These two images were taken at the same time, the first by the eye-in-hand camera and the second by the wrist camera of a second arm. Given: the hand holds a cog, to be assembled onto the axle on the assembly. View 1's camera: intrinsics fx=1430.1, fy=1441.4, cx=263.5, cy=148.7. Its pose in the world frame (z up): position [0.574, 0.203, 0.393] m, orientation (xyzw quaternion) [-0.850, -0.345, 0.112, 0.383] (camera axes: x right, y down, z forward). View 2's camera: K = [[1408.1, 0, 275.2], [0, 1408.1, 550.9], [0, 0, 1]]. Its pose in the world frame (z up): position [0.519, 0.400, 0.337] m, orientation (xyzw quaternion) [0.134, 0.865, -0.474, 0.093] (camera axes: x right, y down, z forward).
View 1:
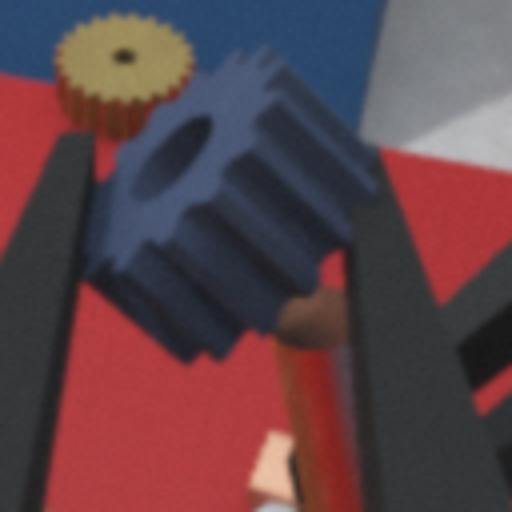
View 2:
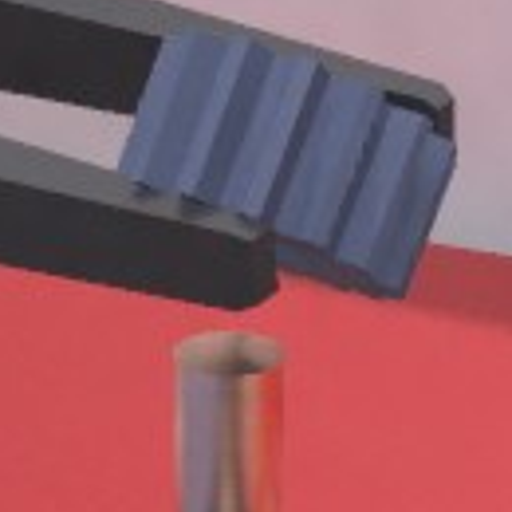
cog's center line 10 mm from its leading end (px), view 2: (298, 138)

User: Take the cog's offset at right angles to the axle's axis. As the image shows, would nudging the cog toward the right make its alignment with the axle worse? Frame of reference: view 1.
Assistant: No

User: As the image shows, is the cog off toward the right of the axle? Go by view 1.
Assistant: No
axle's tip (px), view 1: (319, 318)
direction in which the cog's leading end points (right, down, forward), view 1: [0.67, 0.64, 0.38]
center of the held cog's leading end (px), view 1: (266, 246)

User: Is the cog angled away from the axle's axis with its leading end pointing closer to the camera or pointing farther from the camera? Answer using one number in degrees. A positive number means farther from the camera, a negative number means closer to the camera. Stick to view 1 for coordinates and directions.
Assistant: -4

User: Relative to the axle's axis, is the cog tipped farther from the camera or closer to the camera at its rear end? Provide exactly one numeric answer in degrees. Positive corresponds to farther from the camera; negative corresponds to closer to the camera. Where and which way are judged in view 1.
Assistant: 4
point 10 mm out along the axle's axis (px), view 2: (229, 247)
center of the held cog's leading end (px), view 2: (258, 243)
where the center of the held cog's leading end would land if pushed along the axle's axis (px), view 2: (256, 340)
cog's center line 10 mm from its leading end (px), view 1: (195, 180)
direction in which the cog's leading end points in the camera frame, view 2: [-0.36, 0.93, 0.07]

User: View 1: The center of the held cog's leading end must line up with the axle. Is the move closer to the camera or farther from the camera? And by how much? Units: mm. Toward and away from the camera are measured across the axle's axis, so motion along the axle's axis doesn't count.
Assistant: 0.4 mm closer
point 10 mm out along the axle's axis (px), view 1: (304, 235)
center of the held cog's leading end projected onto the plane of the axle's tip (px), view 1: (281, 322)
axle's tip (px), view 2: (229, 353)
